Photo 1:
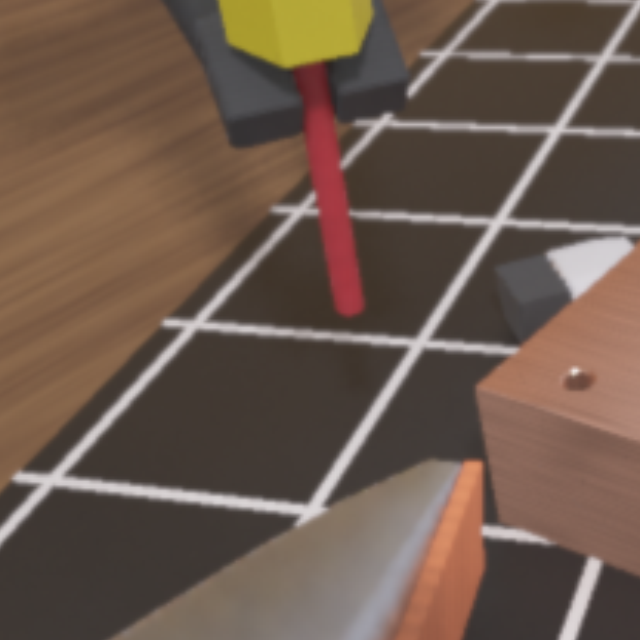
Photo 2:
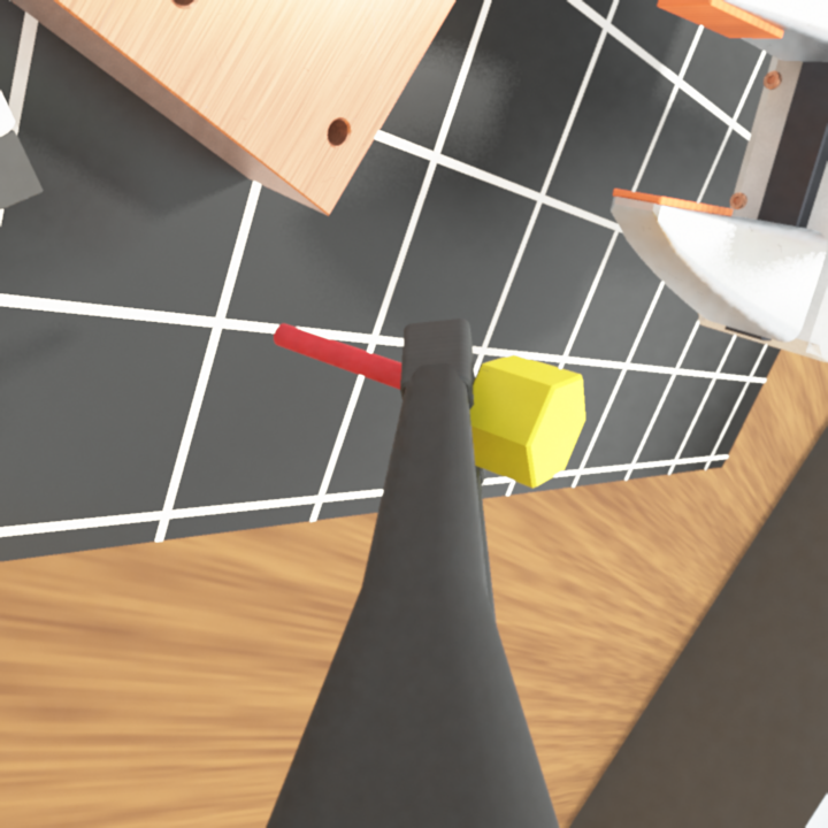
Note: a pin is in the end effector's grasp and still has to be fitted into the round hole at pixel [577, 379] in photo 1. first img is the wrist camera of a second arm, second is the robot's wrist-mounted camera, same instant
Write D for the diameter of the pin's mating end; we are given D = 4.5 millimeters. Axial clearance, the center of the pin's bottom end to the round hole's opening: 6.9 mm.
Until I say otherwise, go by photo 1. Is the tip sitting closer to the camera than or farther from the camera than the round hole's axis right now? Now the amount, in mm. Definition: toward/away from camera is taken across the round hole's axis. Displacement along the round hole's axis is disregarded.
farther, 22 mm
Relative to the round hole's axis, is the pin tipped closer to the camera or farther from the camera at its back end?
closer
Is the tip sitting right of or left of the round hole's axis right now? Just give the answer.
left
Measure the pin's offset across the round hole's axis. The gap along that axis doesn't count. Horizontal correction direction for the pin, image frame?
right
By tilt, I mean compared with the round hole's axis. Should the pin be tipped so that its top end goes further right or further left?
left
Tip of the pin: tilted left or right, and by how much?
Left by 4°
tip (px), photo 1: [349, 307]
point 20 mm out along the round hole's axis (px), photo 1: [565, 271]
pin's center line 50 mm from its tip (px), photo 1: [301, 27]
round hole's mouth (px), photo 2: [339, 133]
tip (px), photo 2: [280, 334]
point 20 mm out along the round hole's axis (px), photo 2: [407, 158]
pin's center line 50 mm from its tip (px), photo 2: [491, 408]
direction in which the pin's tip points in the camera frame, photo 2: [-0.79, -0.30, 0.53]
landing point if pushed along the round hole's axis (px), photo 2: [261, 321]
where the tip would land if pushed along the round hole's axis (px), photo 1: [358, 341]
